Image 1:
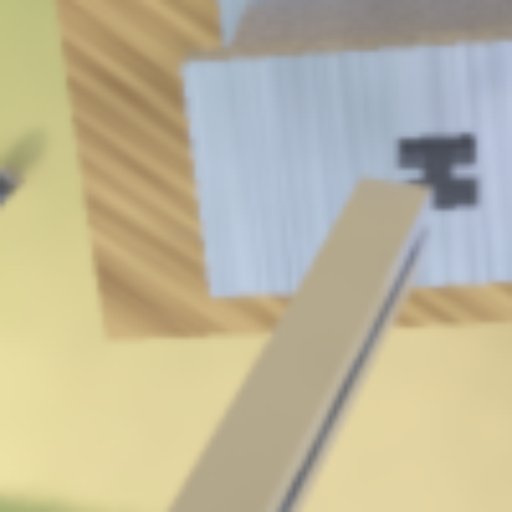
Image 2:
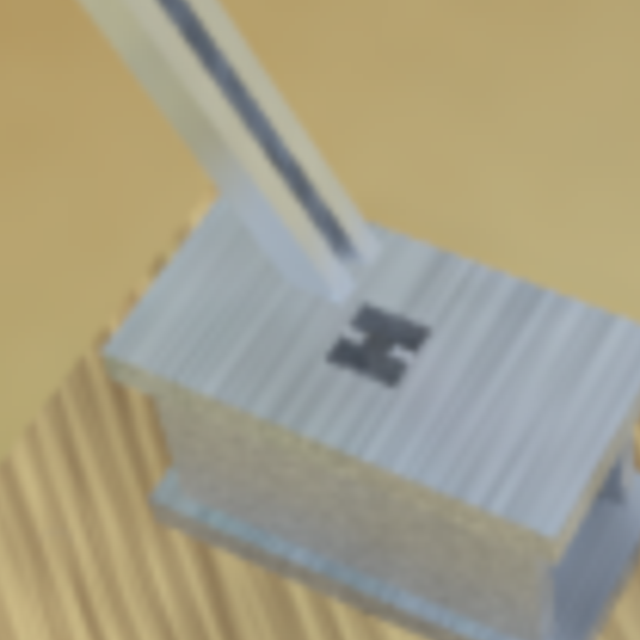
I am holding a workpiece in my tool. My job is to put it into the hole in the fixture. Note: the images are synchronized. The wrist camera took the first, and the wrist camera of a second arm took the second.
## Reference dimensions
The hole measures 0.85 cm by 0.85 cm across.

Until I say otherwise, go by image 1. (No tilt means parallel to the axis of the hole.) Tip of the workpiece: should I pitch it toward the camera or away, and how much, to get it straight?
Away, 11°
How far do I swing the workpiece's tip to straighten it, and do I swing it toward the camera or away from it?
11°, away from the camera
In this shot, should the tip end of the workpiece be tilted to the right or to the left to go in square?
It should be tilted to the left.
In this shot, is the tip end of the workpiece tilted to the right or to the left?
It's tilted to the right.
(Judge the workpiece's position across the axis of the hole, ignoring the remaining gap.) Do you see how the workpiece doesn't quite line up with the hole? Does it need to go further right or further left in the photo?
It needs to go further right.
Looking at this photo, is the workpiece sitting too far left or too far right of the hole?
It's sitting too far left.
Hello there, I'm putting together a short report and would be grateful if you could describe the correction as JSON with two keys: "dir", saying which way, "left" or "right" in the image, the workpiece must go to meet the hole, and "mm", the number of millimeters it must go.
{"dir": "right", "mm": 4.0}
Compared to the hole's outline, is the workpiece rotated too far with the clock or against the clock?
with
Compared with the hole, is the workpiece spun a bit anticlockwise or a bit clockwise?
clockwise
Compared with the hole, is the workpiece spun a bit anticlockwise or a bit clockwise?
clockwise
